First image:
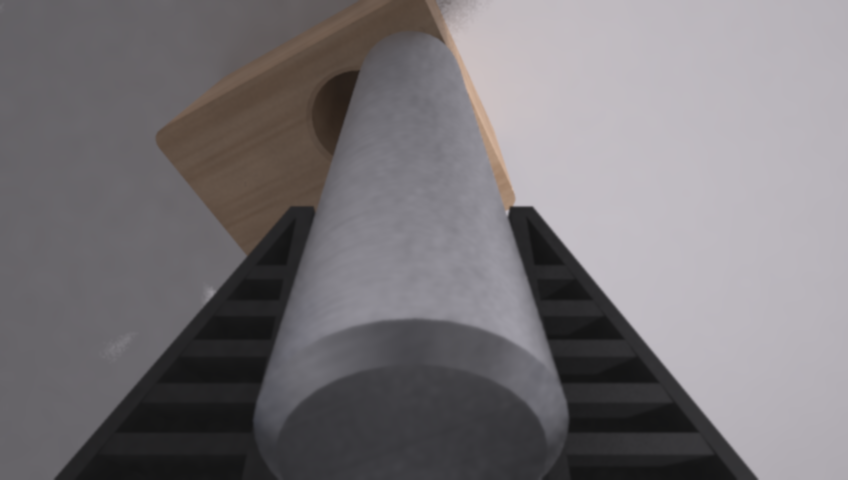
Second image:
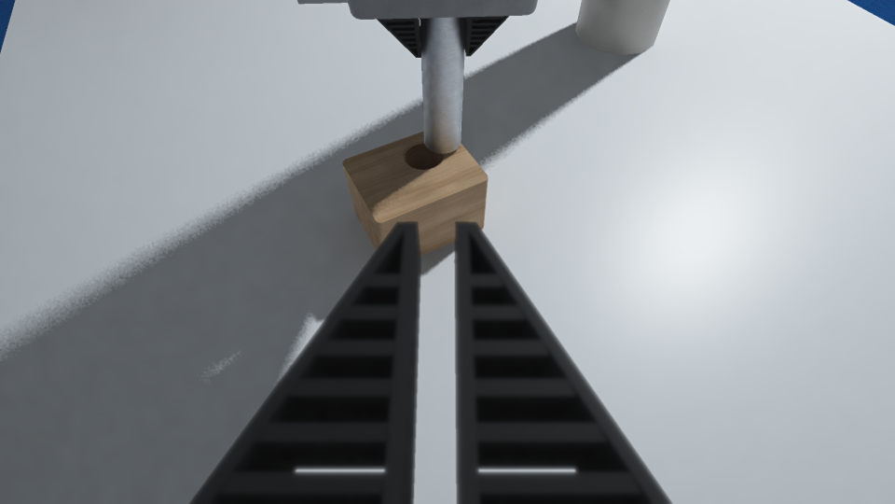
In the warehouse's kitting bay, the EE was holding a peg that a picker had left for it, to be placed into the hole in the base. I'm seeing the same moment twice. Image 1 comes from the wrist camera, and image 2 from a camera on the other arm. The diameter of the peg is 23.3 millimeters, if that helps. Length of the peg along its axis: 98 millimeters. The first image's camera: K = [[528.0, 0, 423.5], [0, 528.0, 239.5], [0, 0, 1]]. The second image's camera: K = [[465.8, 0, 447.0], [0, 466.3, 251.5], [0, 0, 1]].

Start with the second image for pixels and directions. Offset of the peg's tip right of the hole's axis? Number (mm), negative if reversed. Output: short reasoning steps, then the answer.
Leading end at (442, 143), hole at (423, 154)
Gap along the axis ≈ 0.4 mm
Pushed straight in, it lands at (442, 144)
Its miss has a component of 19.1 px right
Scale that way ≈ 1.57 px/mm
Offset = 19.1 / 1.57 = 12.2 mm
=> 12.2
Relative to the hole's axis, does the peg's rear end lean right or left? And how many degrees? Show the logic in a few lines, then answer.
Leading end at (442, 143)
50 mm back along its center line: (442, 73)
If it were straight, that would be at (440, 73)
The difference has a component of 2.1 px right
At about 1.81 px/mm, that's 2.1 / 1.81 = 1.2 mm
Its rear end leans asin(1.2 / 50) = 1° that way, so its leading end points left
=> right, 1°
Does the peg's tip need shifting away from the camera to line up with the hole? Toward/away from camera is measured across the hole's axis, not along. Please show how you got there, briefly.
The second image: leading end at (442, 143), hole at (423, 154)
The first image: leading end at (410, 82), hole at (361, 122)
Let g be the gap along the axis, d the offset away from the second image's camera, and s the offset to the right in the second image
s ≈ 12.1 mm
In the second image it looks 6.3 mm out along the axis: 0.74 g + 0.67 d - 0.02 s = 6.3
In the first image it looks -12.0 mm out along the axis: 0.35 g - 0.88 d - 0.33 s = -12.0
Solving: g = 0.4 mm, d = 9.3 mm
=> no
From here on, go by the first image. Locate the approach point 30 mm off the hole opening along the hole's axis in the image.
(345, 175)
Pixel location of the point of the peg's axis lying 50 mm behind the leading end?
(411, 175)
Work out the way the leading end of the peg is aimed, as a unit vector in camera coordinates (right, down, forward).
[-0.02, -0.53, 0.85]
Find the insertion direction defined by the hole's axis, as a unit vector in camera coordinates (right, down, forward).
[0.00, -0.53, 0.85]
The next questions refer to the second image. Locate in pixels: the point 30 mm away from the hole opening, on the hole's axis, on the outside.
(421, 115)
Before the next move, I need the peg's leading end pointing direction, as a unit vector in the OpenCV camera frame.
[-0.01, 0.58, 0.81]
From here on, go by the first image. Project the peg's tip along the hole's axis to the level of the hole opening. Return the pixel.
(410, 82)
